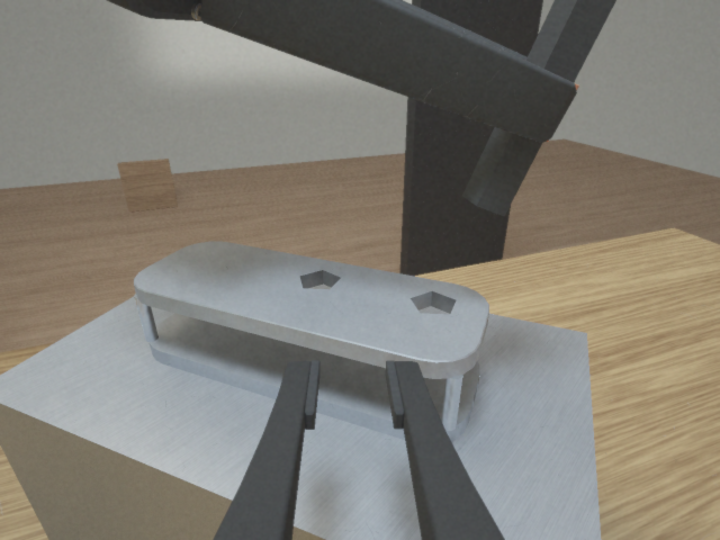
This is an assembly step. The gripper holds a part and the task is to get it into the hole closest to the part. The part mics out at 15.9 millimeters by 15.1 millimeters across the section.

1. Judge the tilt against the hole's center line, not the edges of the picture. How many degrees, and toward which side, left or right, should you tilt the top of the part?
19 degrees, left
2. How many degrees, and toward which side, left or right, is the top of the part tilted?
19 degrees, right
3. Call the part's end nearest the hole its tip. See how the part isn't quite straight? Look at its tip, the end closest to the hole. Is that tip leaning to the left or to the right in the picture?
Left
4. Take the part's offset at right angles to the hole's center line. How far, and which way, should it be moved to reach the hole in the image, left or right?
14 mm left
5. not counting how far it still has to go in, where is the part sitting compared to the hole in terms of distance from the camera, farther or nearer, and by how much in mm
farther, 8 mm
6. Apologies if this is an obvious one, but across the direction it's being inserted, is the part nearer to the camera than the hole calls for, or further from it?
further
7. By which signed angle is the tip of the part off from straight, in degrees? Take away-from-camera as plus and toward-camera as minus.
-9°
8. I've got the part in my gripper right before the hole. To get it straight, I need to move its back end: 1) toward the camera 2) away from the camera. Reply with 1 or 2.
1
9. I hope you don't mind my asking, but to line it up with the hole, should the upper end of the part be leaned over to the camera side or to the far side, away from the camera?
Camera side
